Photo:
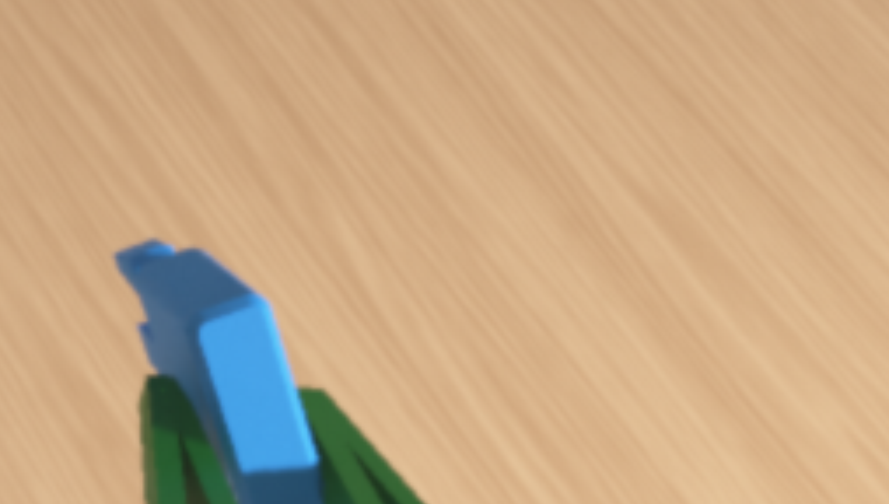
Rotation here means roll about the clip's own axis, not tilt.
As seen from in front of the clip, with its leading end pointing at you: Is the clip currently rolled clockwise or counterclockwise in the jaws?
clockwise
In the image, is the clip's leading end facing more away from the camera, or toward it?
away
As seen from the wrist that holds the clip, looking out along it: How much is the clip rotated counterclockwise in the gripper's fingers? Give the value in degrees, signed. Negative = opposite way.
26
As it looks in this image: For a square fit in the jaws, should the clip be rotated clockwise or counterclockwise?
clockwise
